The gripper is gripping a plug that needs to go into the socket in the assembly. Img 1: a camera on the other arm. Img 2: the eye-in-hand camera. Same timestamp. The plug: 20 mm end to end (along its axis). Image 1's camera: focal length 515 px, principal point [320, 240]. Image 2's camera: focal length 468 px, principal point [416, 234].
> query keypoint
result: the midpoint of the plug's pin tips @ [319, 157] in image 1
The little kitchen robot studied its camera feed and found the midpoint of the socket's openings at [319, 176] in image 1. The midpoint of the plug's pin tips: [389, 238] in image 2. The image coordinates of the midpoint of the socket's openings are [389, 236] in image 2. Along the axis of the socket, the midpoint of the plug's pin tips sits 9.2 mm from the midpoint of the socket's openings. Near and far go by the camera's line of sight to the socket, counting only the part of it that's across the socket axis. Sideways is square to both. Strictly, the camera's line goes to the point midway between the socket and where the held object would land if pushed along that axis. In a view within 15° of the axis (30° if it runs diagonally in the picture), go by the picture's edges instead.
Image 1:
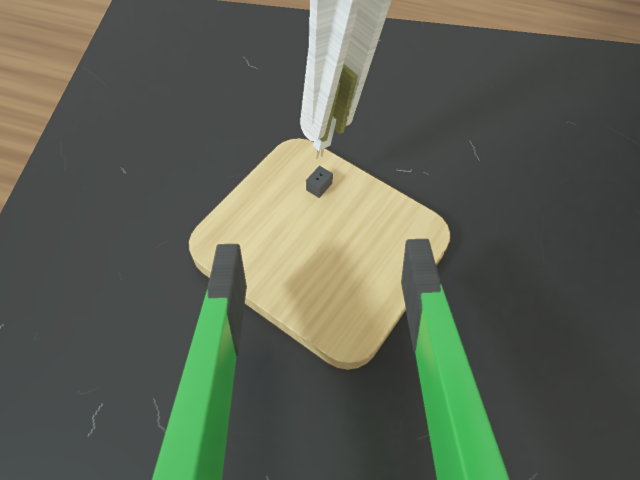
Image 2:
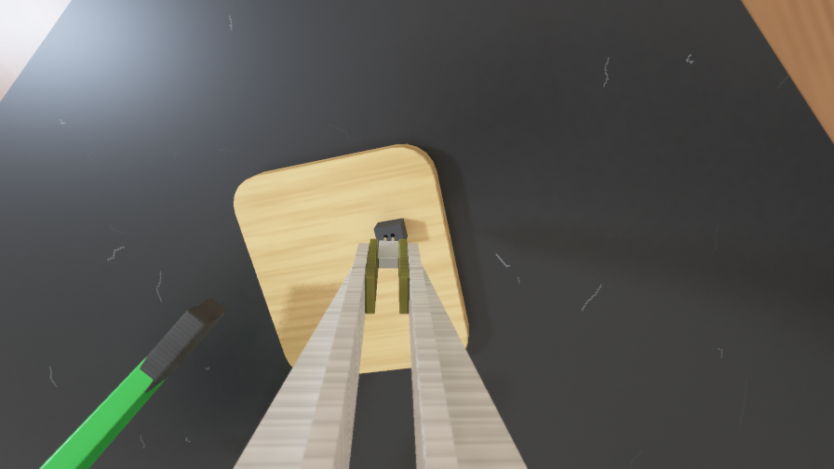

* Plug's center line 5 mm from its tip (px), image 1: [321, 148]
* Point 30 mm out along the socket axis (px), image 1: [321, 127]
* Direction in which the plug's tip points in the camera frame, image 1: [-0.16, 0.58, 0.80]
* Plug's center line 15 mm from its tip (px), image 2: [388, 256]
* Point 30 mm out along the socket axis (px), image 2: [370, 270]
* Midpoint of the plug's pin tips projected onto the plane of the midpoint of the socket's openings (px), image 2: [393, 229]
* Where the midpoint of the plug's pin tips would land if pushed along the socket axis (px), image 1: [318, 171]
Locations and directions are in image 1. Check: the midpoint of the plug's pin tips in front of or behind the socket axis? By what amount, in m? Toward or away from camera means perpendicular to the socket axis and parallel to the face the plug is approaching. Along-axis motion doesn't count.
0.0029 m behind
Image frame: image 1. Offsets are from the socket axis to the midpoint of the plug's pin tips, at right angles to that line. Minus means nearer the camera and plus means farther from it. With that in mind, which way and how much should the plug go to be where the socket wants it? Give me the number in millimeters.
-2.9 mm
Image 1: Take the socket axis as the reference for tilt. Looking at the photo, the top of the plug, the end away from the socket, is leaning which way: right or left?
right
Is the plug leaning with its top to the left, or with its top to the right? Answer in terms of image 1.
Top to the right
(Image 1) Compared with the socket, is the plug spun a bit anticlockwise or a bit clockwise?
clockwise
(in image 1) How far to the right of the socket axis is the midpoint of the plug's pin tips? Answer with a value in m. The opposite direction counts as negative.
-0.0004
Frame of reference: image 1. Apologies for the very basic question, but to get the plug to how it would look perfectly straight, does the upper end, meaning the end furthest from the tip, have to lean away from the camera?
No
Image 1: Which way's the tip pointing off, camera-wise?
Toward the camera.
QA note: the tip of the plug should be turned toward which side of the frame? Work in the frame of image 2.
Right
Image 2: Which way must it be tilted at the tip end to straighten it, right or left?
right
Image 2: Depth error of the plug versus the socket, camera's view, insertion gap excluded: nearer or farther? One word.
nearer
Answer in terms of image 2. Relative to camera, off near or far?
Near
